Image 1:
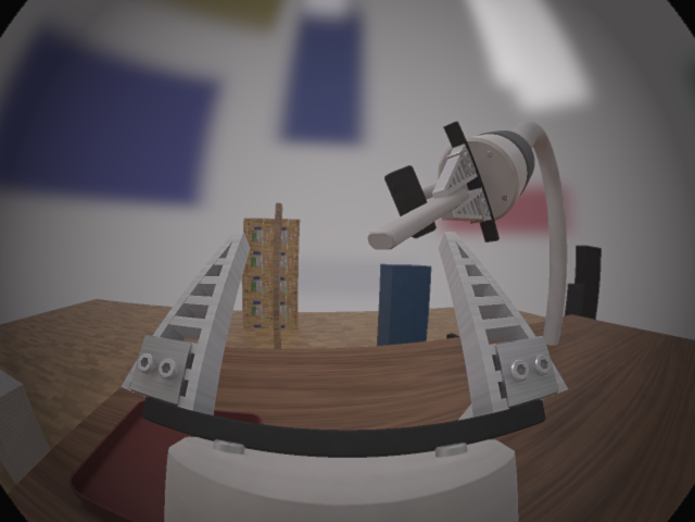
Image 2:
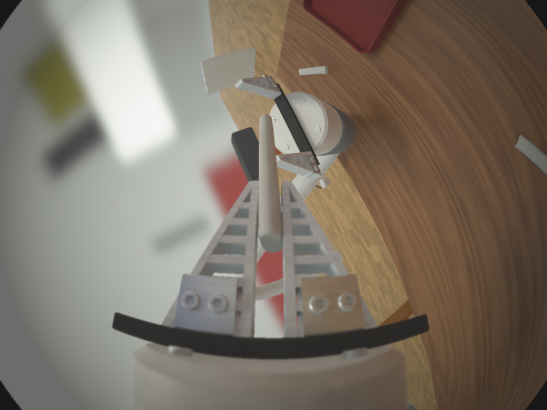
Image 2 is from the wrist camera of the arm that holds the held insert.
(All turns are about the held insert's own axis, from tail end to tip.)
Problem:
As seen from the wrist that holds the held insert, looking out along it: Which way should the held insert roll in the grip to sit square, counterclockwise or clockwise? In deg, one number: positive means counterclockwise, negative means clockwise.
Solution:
-8

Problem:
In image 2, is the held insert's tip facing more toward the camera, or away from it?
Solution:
Away

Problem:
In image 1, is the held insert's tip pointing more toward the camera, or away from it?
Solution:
Toward

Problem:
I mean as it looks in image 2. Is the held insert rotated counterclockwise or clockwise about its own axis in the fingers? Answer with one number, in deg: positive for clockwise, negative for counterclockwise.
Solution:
-8
